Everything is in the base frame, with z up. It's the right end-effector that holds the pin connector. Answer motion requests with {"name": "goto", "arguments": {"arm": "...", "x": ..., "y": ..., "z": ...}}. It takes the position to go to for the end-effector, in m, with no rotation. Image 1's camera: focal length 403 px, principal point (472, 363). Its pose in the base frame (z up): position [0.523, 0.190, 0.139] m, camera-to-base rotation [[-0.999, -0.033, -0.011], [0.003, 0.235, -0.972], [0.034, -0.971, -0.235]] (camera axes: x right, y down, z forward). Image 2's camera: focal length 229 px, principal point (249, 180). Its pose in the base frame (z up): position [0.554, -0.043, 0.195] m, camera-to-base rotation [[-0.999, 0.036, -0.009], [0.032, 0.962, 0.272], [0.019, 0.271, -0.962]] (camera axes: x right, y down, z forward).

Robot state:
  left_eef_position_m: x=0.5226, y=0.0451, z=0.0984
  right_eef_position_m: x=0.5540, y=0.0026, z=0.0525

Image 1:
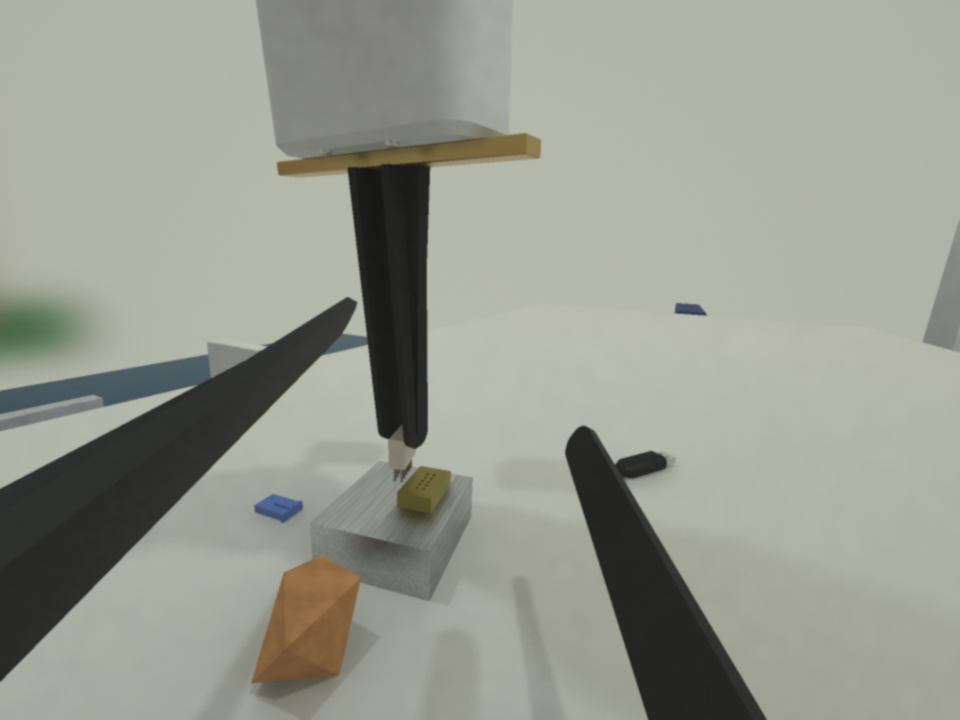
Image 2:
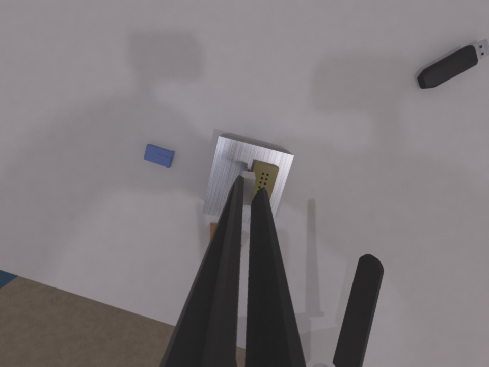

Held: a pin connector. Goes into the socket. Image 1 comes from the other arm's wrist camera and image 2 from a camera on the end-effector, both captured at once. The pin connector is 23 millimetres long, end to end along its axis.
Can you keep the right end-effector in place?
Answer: {"name": "goto", "arguments": {"arm": "right", "x": 0.5540, "y": 0.0026, "z": 0.0525}}
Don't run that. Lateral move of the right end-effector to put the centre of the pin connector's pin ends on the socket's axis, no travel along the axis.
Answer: {"name": "goto", "arguments": {"arm": "right", "x": 0.5423, "y": 0.0055, "z": 0.0525}}
